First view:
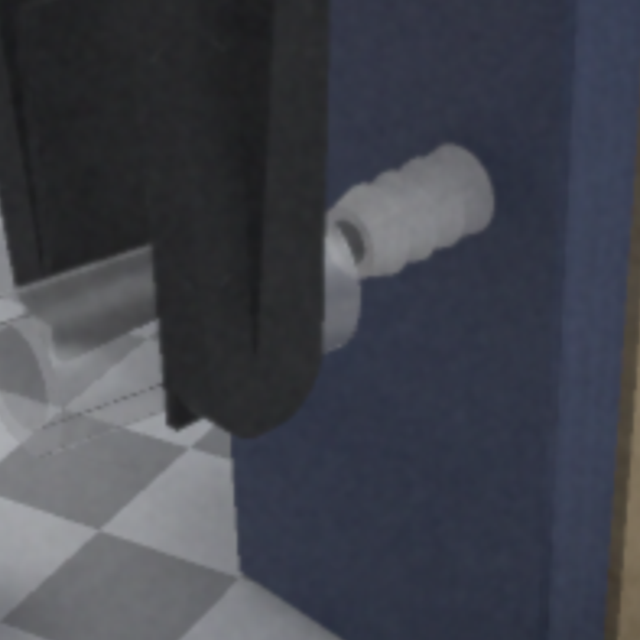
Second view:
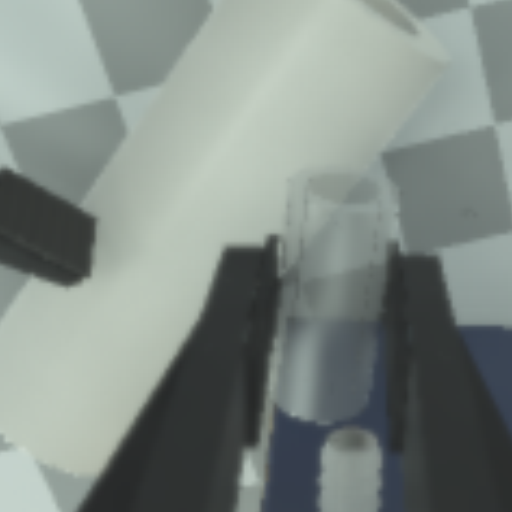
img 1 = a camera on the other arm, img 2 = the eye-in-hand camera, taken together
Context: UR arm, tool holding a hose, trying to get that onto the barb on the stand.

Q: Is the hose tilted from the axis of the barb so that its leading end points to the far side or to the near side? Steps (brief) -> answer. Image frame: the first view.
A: If it were straight, the hose would be seen about 55° from end-on
It's seen about 57° from end-on
Its rear end leans 57 - 55 = 2° to the far side, so its leading end points to the near side
Final answer: Near side

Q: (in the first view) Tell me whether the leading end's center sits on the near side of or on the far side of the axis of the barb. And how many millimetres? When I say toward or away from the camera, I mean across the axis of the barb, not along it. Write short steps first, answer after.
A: The first view: leading end at [313, 274], barb at [348, 242]
The second view: leading end at [318, 393], barb at [352, 440]
Let g be the gap along the axis, d the offset away from the first view's camera, and s the offset downward in the first view
s ≈ 1.2 mm
In the first view it looks 3.9 mm out along the axis: 0.8 g + 0.59 d = 3.9
In the second view it looks -5.0 mm across the axis (right is positive): 0.79 d - 0.61 s = -5.0
Solving: g = 8.9 mm, d = -5.4 mm
Final answer: Near side, 5.4 mm

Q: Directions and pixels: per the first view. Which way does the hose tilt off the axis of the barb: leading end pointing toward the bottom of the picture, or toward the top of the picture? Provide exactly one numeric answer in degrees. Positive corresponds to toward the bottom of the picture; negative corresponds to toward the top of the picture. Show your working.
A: Leading end at [313, 274]
30 mm back along its center line: [19, 376]
If it were straight, that would be at [37, 407]
The difference has a component of 35.4 px toward the top of the picture
At about 12.4 px/mm, that's 35.4 / 12.4 = 2.9 mm
Its rear end leans asin(2.9 / 30) = 6° that way, so its leading end points toward the bottom of the picture
Final answer: 6

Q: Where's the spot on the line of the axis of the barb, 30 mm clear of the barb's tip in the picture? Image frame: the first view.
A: [88, 366]

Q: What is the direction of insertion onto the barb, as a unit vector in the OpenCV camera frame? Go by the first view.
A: [0.79, -0.41, 0.46]

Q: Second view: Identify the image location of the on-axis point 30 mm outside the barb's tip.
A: [363, 243]

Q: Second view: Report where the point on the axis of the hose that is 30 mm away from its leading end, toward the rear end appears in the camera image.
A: [345, 189]

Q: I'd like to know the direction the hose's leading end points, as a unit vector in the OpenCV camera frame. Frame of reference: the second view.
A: [-0.16, 0.85, 0.50]

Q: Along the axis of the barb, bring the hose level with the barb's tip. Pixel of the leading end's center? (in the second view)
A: [316, 448]

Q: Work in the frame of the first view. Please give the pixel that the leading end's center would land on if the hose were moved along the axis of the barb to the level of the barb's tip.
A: [386, 239]
